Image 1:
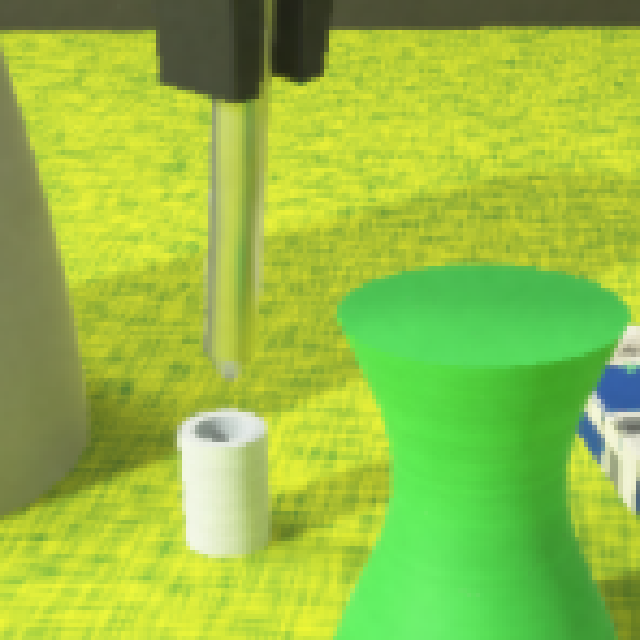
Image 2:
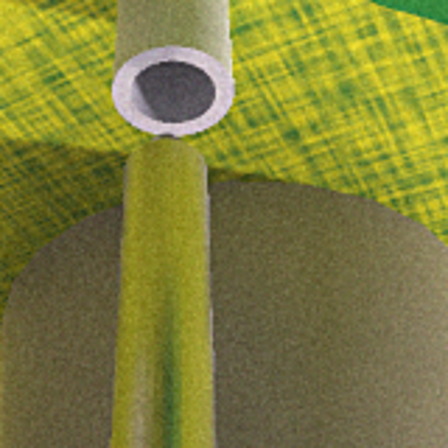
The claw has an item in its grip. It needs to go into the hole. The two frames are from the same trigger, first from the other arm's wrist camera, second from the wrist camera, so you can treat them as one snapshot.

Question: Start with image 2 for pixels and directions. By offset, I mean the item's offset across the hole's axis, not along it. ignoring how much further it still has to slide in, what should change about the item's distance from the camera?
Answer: make it farther

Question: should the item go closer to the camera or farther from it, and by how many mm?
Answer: farther from the camera, 1.4 mm

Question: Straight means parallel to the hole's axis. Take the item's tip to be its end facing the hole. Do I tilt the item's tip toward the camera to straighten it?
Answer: Yes.

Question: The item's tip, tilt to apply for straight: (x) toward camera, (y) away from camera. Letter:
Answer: x

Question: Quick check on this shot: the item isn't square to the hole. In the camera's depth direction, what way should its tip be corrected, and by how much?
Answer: Toward the camera, 6°

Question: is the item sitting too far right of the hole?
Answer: no

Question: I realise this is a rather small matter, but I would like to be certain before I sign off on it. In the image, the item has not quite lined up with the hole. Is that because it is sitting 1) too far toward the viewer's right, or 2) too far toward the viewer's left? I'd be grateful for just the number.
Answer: 2
